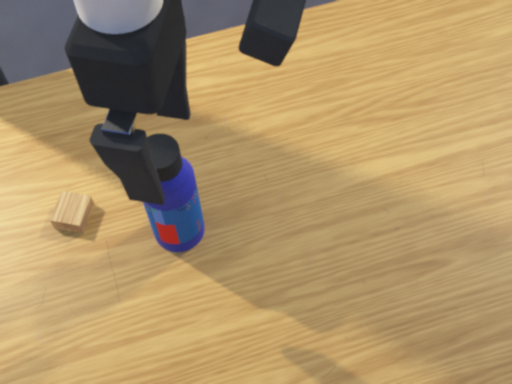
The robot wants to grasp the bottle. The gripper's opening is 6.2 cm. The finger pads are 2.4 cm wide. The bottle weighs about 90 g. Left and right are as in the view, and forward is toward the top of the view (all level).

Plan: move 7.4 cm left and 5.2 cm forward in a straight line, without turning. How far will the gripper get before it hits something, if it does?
All the way
